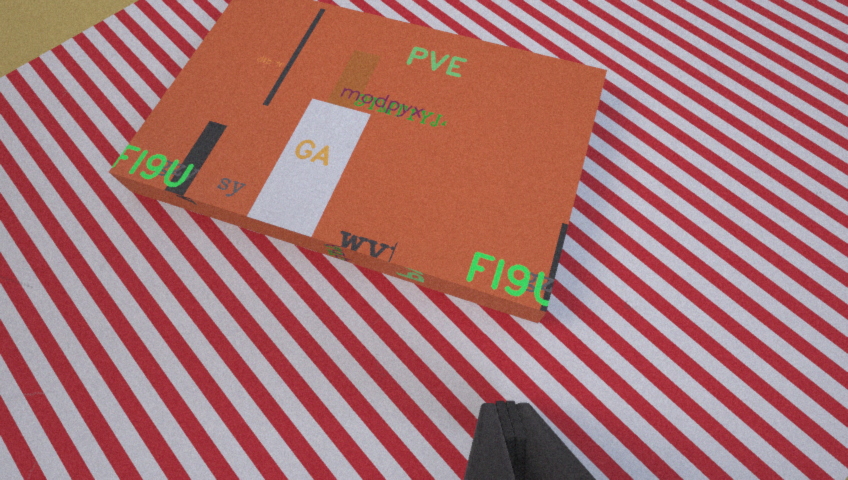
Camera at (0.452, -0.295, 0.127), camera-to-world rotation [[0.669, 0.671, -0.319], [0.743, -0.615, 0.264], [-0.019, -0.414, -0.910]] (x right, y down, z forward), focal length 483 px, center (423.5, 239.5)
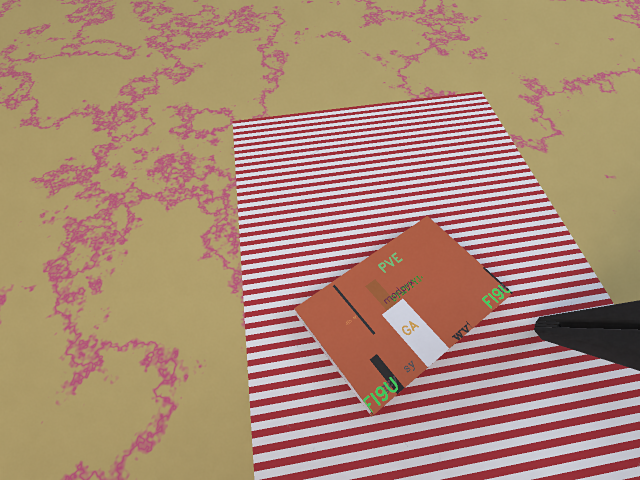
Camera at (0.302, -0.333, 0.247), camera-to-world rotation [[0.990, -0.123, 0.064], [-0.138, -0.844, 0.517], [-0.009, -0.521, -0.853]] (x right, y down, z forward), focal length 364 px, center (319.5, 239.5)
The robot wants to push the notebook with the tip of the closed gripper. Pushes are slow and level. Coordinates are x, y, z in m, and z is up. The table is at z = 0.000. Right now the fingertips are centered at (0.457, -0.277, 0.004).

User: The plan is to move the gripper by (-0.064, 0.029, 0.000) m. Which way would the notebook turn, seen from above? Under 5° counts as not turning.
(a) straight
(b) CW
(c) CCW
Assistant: c

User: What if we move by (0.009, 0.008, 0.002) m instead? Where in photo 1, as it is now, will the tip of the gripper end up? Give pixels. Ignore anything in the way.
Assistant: (557, 426)

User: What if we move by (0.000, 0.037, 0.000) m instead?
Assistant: (604, 318)
